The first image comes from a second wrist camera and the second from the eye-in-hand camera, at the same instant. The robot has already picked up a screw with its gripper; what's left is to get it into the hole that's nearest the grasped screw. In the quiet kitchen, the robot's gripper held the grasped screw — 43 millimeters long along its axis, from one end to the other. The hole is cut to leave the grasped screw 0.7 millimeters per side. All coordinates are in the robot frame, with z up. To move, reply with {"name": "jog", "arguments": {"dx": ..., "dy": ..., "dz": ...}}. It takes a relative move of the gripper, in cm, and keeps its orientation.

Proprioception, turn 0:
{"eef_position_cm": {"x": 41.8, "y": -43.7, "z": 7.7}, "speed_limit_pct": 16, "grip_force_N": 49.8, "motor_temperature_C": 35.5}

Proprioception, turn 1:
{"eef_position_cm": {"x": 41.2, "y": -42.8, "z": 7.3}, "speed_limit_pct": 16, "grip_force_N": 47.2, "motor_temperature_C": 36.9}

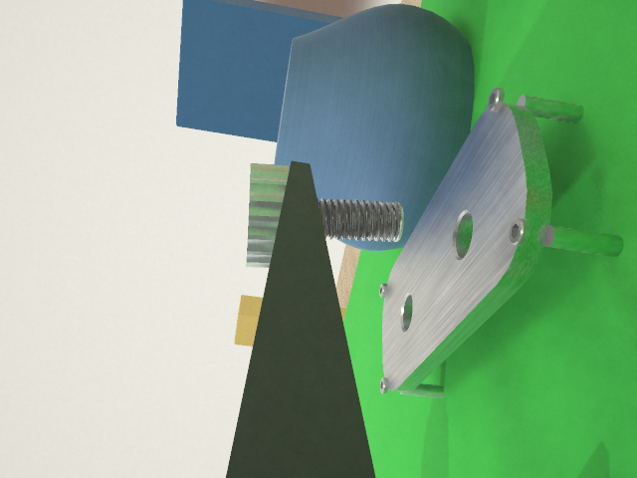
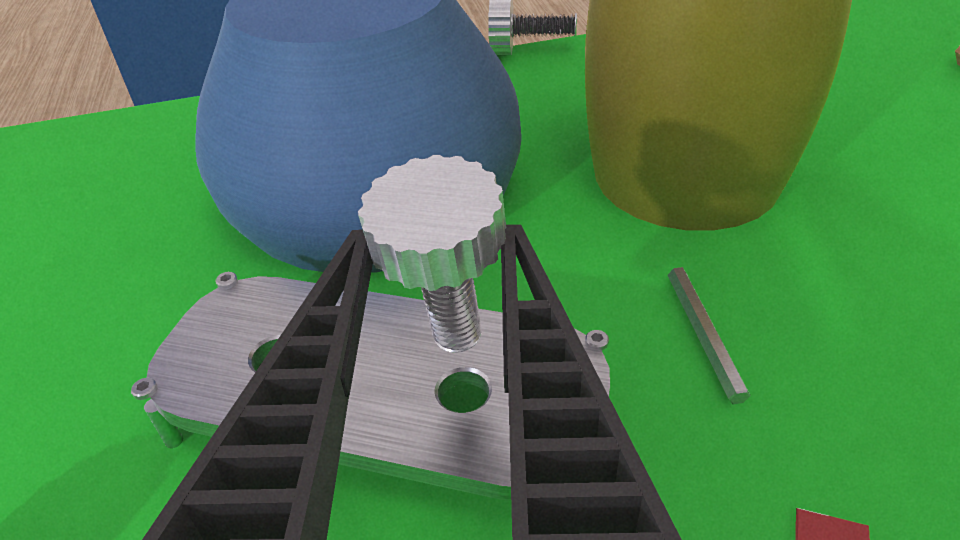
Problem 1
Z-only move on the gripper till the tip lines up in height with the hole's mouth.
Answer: {"name": "jog", "arguments": {"dx": 0.0, "dy": 0.0, "dz": -1.9}}
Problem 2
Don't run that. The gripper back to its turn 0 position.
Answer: {"name": "jog", "arguments": {"dx": 0.6, "dy": -0.9, "dz": 0.4}}
